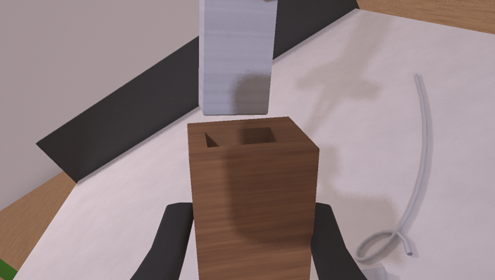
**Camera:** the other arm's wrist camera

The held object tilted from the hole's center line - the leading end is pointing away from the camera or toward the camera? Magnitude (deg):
toward, 1°
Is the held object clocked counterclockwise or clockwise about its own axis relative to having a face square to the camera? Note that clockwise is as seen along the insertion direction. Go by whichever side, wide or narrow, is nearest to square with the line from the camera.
counterclockwise
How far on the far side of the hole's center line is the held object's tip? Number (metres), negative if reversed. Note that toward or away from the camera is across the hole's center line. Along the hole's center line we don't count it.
0.0050
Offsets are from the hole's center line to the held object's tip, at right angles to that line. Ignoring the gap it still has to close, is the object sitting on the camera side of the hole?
No
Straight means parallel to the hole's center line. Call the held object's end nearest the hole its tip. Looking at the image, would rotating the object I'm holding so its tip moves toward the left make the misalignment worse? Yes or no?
Yes
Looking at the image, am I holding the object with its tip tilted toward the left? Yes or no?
Yes
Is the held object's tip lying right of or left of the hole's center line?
left
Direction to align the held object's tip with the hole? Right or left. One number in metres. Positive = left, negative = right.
-0.0019
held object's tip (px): [232, 110]
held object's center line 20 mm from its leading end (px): [236, 24]
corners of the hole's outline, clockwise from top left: [204, 131], [269, 127], [280, 141], [207, 147]
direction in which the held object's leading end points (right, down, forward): [-0.06, 0.93, 0.36]
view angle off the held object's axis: 74°
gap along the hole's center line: 0.0050 m
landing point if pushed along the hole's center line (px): [232, 129]
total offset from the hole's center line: 0.0054 m
